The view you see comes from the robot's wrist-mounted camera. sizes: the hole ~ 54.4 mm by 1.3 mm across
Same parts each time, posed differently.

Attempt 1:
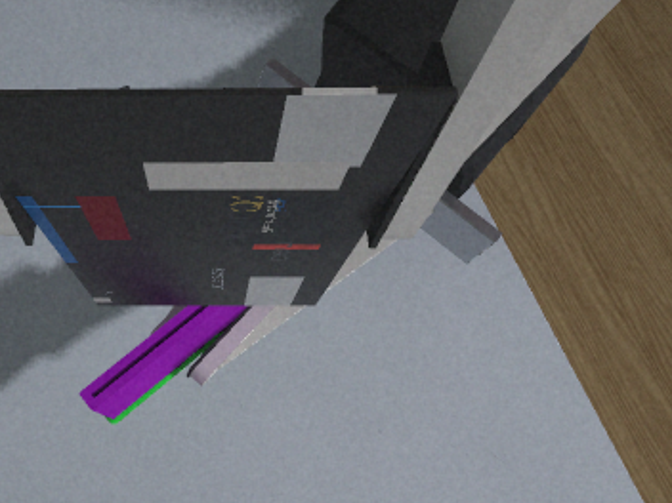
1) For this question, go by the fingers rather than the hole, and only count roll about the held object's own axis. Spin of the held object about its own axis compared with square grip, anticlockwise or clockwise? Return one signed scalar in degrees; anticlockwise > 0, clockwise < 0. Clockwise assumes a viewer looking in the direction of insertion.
0

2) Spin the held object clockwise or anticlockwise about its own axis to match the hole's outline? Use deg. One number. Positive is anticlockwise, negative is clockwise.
40

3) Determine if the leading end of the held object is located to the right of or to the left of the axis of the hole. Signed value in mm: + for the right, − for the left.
8

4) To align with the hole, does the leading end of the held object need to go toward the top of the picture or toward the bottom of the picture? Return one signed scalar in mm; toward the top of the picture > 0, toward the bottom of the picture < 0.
-4

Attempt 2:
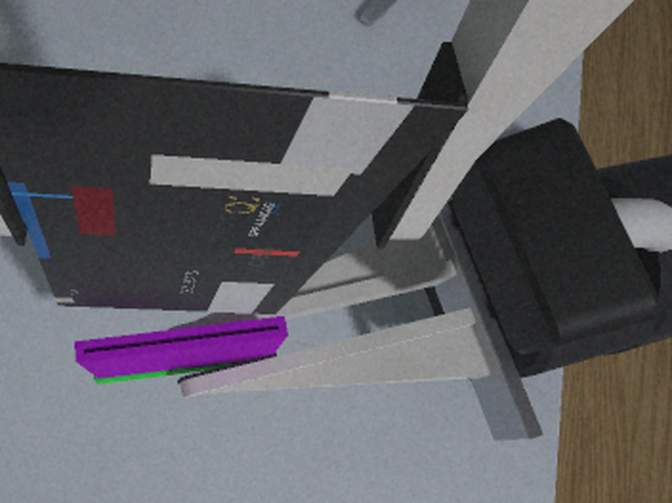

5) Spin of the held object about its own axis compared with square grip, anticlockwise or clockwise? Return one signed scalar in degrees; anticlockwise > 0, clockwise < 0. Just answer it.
0

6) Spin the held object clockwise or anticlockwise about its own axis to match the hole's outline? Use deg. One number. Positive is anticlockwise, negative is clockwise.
8

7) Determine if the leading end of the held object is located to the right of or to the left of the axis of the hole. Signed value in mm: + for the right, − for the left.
-3

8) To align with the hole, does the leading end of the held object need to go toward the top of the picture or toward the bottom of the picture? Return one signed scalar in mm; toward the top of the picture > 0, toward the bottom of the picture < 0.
-4

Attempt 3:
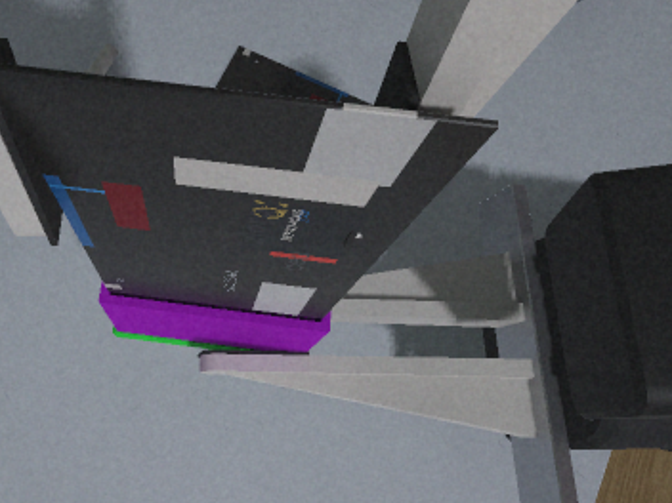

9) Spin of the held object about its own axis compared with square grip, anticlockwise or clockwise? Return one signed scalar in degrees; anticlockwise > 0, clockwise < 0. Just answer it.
-7

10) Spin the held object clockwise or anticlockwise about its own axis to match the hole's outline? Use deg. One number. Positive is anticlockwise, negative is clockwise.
0

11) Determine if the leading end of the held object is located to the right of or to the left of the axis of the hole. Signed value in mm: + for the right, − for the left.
0

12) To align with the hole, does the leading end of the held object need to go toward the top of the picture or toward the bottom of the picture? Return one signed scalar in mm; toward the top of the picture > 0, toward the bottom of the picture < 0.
0

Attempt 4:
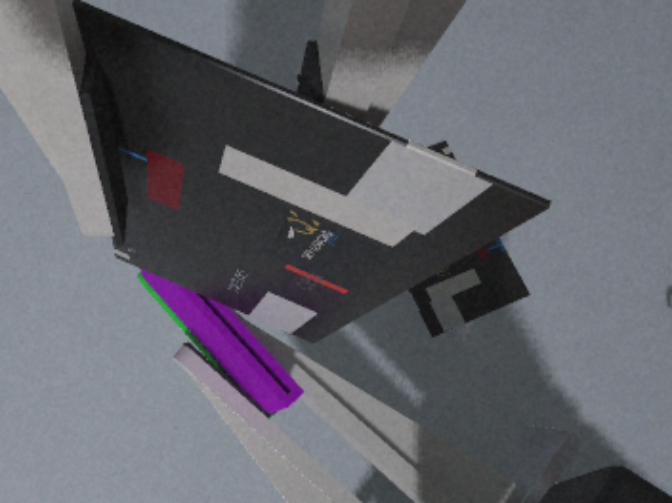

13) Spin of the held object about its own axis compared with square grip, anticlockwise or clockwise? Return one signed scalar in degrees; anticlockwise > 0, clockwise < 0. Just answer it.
-23

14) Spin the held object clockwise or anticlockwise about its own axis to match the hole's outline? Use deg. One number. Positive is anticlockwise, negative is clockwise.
-26

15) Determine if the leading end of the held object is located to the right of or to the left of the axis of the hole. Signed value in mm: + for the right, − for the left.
-1

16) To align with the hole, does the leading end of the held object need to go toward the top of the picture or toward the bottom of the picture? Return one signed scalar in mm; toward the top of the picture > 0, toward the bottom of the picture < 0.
-2

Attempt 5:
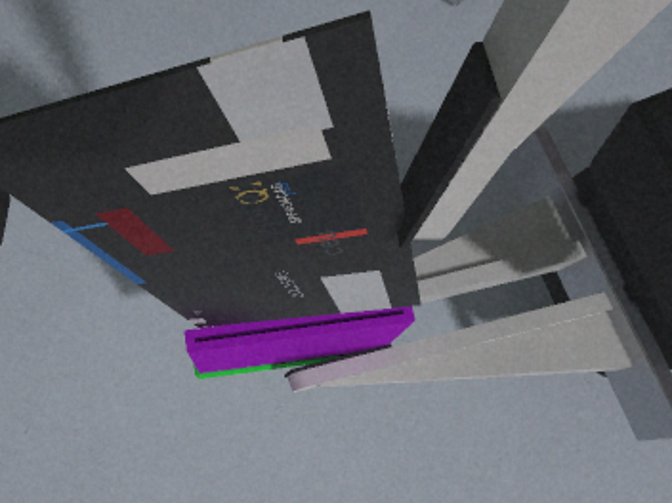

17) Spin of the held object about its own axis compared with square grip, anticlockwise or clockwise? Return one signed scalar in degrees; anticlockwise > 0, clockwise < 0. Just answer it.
-1

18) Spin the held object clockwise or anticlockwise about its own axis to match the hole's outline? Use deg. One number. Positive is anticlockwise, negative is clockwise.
7

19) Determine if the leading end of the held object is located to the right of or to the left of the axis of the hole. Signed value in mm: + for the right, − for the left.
0

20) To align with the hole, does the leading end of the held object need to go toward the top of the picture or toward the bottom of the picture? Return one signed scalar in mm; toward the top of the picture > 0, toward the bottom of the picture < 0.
0

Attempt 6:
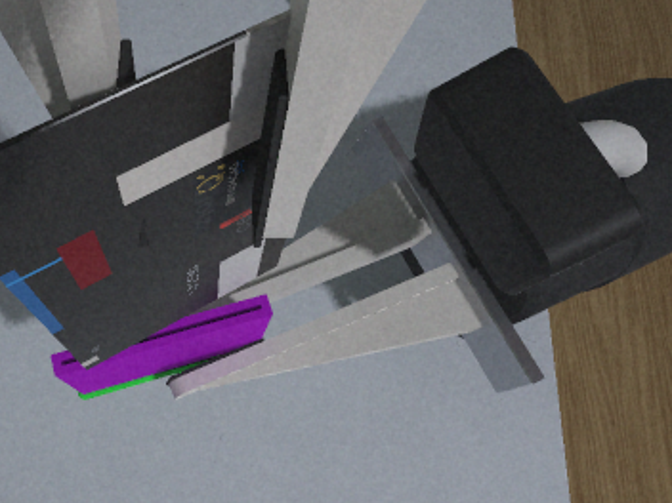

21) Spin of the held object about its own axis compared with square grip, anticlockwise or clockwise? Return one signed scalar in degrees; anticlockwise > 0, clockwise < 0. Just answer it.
30

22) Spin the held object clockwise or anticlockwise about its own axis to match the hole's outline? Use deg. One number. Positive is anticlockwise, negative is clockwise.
-14

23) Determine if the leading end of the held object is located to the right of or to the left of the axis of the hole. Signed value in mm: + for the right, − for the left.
6

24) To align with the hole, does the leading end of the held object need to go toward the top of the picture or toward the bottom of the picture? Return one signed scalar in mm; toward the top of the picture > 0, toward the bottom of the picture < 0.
-3

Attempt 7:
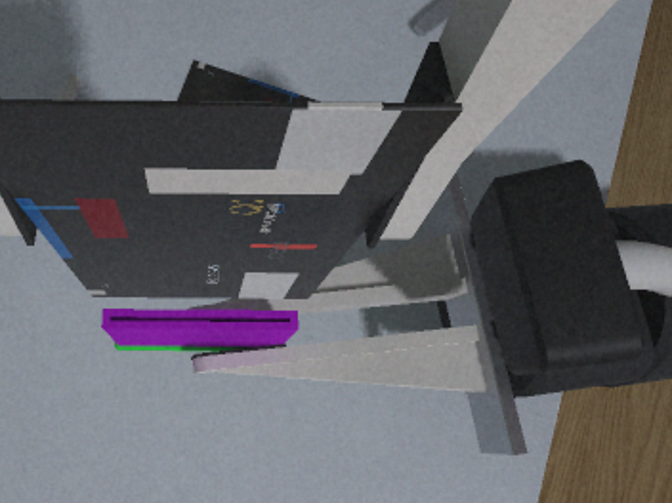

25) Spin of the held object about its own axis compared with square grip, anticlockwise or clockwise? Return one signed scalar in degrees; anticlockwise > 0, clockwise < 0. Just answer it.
0

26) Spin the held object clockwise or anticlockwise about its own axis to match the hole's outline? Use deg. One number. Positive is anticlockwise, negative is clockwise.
0

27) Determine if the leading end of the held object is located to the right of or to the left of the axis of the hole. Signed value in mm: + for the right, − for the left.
0

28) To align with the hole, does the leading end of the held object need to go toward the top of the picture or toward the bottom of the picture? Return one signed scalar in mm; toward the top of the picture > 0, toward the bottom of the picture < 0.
0

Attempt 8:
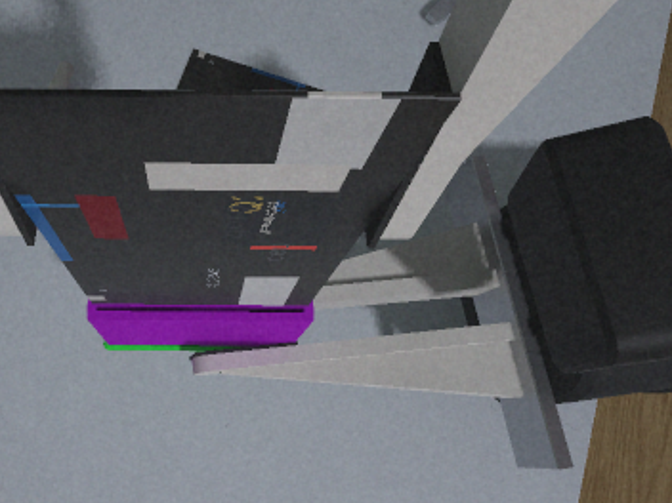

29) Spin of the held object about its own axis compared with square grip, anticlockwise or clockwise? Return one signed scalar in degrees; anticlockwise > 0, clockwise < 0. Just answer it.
0

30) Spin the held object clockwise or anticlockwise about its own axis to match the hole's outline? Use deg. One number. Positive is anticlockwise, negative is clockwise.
0

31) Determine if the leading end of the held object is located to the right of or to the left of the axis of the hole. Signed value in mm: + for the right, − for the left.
0

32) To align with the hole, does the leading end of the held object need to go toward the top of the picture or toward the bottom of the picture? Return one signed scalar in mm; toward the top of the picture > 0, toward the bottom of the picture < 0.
0
